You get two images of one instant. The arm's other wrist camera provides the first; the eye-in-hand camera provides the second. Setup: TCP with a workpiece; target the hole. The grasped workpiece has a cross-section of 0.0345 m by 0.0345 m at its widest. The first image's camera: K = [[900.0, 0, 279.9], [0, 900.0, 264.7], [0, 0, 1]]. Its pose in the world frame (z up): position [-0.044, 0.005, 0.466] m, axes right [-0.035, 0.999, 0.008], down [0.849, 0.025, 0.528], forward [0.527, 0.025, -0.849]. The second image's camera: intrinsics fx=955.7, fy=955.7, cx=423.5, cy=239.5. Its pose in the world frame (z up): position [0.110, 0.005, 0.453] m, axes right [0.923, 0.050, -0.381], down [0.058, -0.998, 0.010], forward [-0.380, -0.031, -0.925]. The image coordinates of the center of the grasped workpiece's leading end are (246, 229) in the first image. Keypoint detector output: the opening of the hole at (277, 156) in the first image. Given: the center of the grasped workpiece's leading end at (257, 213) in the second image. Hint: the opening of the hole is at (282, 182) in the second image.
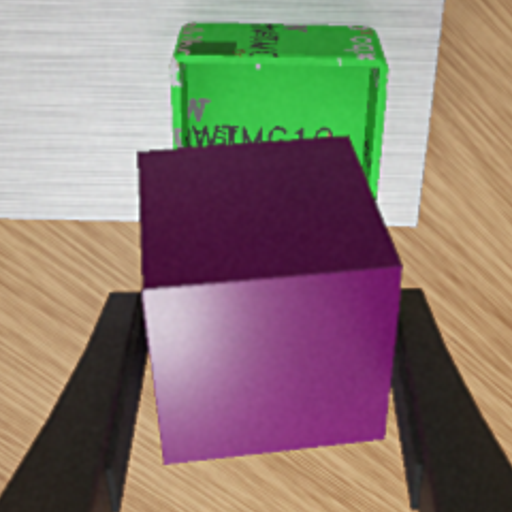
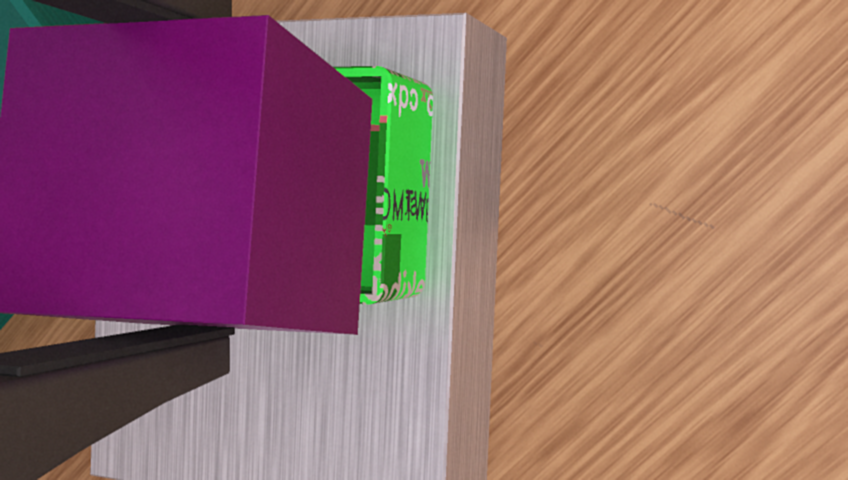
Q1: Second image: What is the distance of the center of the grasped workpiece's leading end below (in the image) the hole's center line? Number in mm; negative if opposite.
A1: 5
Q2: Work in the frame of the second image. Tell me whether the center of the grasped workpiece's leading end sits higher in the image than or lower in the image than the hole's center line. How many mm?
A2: Lower, 5 mm
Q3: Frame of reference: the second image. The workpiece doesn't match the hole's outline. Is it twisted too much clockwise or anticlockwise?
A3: anticlockwise
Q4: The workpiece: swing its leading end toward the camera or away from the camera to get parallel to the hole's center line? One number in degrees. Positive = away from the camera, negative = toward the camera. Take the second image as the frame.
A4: -6
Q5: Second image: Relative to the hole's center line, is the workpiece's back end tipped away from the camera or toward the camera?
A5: Toward
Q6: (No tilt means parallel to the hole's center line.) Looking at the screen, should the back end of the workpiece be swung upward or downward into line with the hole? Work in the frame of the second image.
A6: downward
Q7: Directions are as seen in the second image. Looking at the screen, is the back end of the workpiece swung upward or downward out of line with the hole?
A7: upward
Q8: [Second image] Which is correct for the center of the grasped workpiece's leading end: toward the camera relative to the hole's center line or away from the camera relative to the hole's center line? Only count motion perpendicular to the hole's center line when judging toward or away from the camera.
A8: Toward
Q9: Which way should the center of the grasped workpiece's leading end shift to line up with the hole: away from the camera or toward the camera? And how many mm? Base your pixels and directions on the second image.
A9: Away, 6 mm
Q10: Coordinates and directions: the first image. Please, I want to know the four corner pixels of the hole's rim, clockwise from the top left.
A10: (179, 62), (380, 66), (364, 240), (184, 237)
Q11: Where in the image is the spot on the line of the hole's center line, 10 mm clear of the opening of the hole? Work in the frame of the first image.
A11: (277, 180)
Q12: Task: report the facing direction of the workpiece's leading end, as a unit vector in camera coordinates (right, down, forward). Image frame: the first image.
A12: [-0.15, -0.61, 0.78]
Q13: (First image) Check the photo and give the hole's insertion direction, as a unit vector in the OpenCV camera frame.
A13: [-0.01, -0.53, 0.85]
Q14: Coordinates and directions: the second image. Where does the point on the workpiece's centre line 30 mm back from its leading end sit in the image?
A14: (146, 176)
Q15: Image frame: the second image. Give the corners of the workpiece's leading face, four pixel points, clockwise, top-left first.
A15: (165, 103), (372, 99), (358, 335), (146, 324)
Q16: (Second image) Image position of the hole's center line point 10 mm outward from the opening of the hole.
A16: (249, 179)
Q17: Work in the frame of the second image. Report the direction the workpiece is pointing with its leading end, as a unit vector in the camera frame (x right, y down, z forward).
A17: [0.28, 0.13, 0.95]
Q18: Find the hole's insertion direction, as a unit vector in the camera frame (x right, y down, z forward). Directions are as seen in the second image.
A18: [0.38, -0.01, 0.92]
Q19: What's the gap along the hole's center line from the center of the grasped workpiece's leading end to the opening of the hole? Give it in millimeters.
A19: 17 mm
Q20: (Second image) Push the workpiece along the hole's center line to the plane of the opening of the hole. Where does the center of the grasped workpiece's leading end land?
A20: (312, 215)
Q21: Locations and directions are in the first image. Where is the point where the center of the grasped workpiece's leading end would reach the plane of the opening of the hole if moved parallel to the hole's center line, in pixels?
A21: (248, 185)
